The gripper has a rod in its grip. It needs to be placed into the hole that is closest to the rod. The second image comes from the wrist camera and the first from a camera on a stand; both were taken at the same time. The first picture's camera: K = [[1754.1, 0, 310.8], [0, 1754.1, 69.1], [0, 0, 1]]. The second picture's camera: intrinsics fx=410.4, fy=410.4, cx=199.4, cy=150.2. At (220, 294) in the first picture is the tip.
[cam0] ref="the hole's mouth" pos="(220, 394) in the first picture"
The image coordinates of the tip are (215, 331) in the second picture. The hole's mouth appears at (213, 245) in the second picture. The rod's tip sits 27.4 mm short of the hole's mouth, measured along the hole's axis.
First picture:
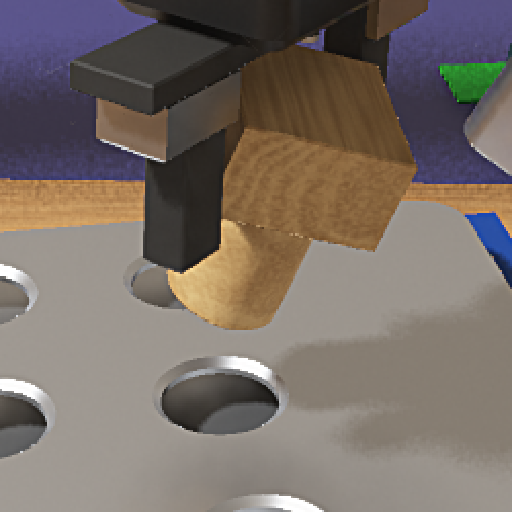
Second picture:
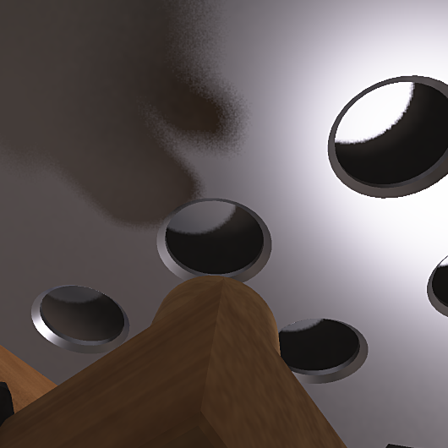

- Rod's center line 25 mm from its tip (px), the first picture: (261, 207)
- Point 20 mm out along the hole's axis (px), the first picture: (221, 319)
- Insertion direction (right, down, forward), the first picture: [-0.03, 0.91, 0.40]
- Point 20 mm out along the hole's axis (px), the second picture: (210, 304)
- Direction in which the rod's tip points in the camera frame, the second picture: [0.13, -0.12, 0.98]
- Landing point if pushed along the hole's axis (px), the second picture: (218, 244)
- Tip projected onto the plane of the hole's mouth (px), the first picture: (219, 397)
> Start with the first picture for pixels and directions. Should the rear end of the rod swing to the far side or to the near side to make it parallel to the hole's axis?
Far side
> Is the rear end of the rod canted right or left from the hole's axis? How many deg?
20 deg right
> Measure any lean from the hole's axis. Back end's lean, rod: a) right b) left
a
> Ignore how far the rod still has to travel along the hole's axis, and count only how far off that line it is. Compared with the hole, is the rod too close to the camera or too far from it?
Too close
